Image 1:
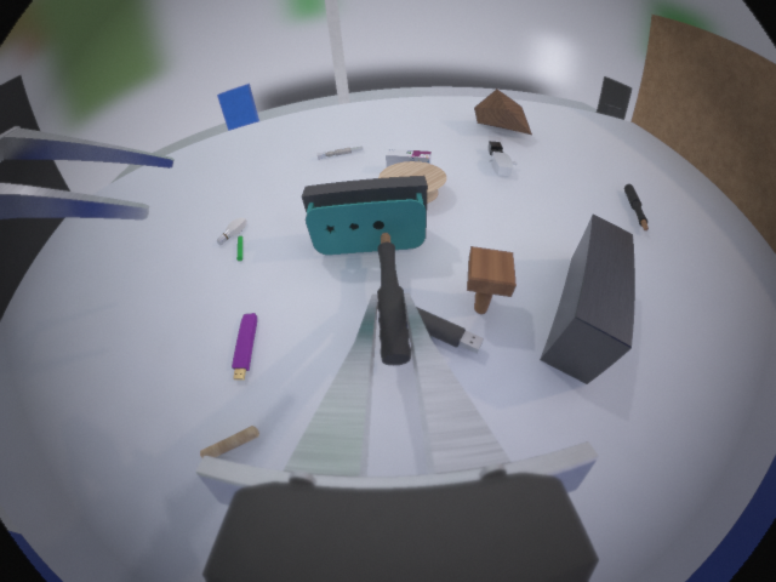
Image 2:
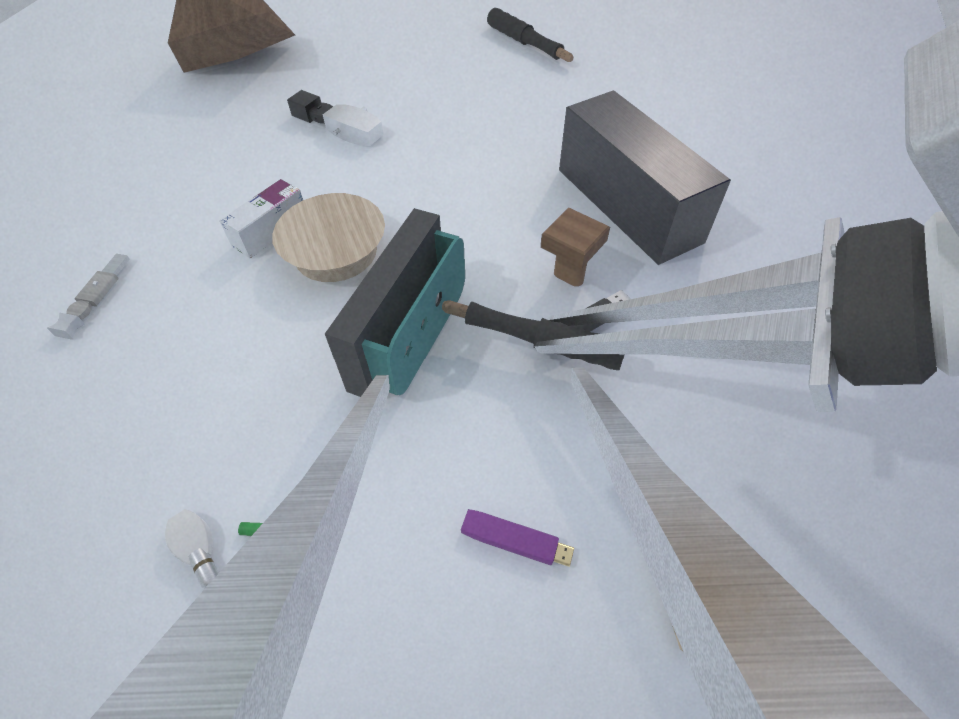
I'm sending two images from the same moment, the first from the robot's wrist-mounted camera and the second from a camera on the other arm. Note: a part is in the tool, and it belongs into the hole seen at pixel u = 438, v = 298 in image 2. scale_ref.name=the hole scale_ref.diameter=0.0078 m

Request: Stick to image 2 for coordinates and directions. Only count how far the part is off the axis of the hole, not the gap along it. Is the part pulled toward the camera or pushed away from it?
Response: pushed
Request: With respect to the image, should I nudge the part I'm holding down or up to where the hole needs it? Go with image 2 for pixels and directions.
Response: up
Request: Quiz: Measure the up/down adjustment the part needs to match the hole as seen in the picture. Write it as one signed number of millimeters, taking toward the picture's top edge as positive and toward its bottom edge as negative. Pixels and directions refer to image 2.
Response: +2.4 mm
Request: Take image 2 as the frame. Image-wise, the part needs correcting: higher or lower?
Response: Higher
